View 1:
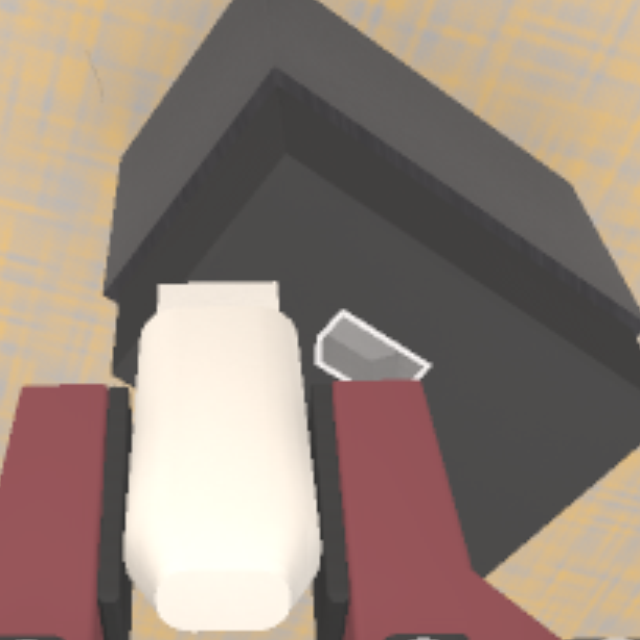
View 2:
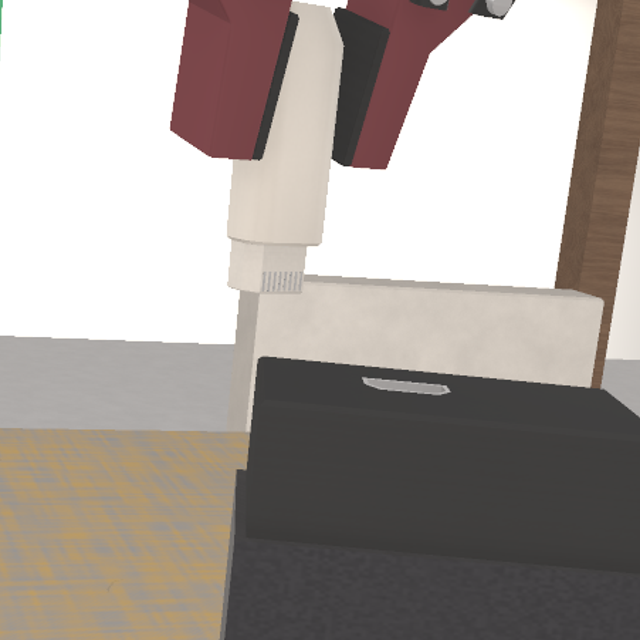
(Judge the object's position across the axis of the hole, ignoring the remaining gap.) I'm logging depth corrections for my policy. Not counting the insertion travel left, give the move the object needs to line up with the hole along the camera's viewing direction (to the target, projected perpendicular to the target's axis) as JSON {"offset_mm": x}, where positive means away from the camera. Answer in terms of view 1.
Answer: {"offset_mm": 19.8}
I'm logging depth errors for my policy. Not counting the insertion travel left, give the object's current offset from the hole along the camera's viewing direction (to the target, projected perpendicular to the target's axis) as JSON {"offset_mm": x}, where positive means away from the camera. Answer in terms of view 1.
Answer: {"offset_mm": -19.8}
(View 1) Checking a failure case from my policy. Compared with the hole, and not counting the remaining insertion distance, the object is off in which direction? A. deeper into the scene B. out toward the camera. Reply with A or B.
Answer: B
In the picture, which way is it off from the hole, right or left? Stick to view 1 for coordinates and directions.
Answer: left
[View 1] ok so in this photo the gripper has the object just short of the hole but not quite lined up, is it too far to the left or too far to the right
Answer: too far to the left
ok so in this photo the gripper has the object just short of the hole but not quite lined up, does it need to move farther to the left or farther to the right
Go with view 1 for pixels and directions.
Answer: farther to the right
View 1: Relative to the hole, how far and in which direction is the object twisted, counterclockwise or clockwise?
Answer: It's twisted 36° counterclockwise.
